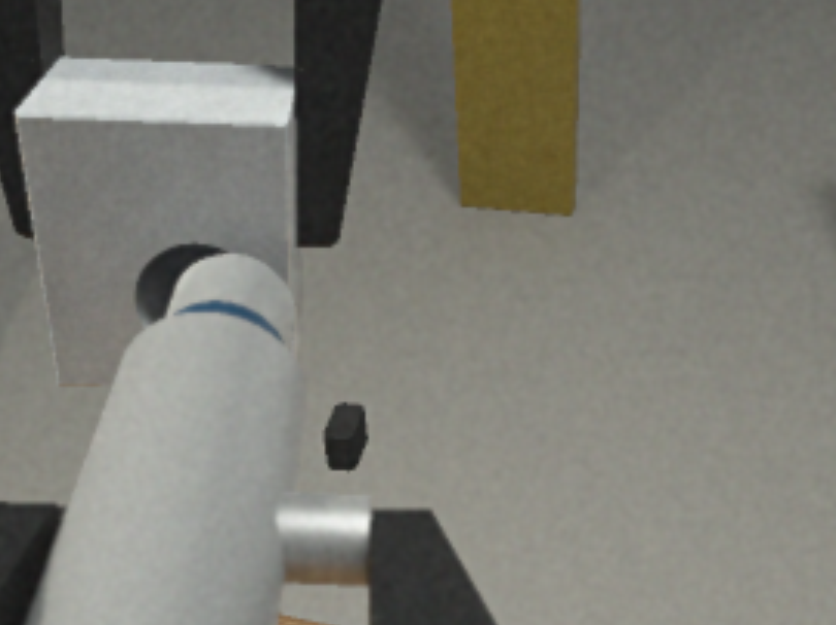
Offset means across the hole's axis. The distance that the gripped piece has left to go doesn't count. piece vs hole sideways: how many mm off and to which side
5.3 mm, right

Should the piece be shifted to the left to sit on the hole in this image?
Yes

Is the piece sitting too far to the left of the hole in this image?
No

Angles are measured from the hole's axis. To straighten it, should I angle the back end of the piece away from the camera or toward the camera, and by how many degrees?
Toward the camera, 5.9 degrees

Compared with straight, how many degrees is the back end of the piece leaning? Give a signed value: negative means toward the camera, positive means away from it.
+5.9°

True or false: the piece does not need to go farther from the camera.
False

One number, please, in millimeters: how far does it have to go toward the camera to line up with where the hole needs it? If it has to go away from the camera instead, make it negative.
-3.8 mm
